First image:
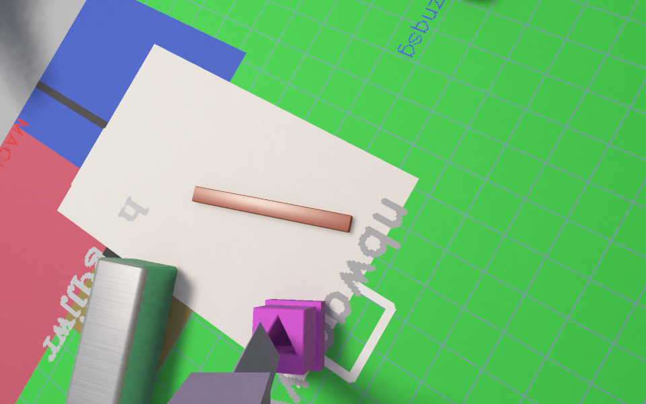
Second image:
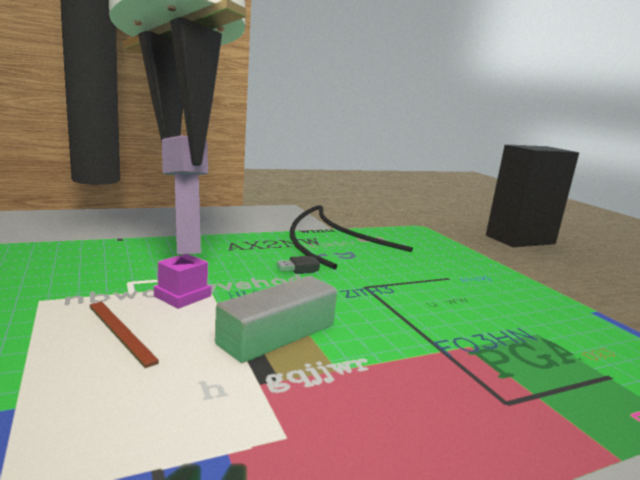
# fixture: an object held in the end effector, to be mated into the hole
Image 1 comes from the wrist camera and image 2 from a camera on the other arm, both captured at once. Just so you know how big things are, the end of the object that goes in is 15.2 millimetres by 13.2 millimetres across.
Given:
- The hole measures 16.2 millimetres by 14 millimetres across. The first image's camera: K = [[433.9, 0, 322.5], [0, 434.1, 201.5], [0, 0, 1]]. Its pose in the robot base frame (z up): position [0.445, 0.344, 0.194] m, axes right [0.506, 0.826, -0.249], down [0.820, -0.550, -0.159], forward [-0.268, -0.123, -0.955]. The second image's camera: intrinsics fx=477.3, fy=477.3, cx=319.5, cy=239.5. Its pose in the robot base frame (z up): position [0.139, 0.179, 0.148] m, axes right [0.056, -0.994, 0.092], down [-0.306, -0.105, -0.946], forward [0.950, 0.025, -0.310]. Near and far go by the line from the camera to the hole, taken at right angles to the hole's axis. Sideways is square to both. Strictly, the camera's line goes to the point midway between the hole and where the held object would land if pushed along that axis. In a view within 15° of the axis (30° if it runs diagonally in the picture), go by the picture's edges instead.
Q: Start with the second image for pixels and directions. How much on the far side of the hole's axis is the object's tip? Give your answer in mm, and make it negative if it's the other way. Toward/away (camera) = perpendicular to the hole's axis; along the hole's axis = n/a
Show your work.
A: The second image: leading end at (188, 253), hole at (183, 261)
The first image: leading end at (260, 344), hole at (277, 340)
Let g be the gap along the axis, d the offset away from the second image's camera, and s the offset to the right in the second image
s ≈ 3.2 mm
In the second image it looks 5.6 mm out along the axis: 0.93 g + 0.36 d = 5.6
In the first image it looks -1.0 mm across the axis (down is positive): 0.89 d + 0.45 s = -1.0
Solving: g = 7.1 mm, d = -2.7 mm
So: -2.7
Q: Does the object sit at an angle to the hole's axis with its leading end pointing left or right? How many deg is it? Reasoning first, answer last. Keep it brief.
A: Leading end at (188, 253)
50 mm back along its center line: (185, 177)
If it were straight, that would be at (188, 179)
The difference has a component of 2.7 px left
At about 1.61 px/mm, that's 2.7 / 1.61 = 1.7 mm
Its tail end leans asin(1.7 / 50) = 2° that way, so its leading end points right
So: 2 degrees right
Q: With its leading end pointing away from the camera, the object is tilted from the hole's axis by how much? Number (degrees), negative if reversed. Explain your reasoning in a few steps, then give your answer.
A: If it were straight, the object would be seen about 70° from end-on
It's seen about 87° from end-on
Its tail end leans 87 - 70 = 17° farther from the camera, so its leading end points closer to the camera
So: -17
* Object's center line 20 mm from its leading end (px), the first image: (251, 364)
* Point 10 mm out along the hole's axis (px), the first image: (267, 344)
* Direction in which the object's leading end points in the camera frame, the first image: [0.00, 0.00, 1.00]
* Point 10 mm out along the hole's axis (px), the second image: (183, 247)
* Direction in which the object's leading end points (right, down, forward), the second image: [0.02, 1.00, 0.04]
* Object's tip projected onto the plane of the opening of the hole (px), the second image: (187, 263)
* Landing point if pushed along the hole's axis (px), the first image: (267, 341)
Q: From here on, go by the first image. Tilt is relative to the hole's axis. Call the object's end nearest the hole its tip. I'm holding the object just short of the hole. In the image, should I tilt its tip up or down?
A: Down
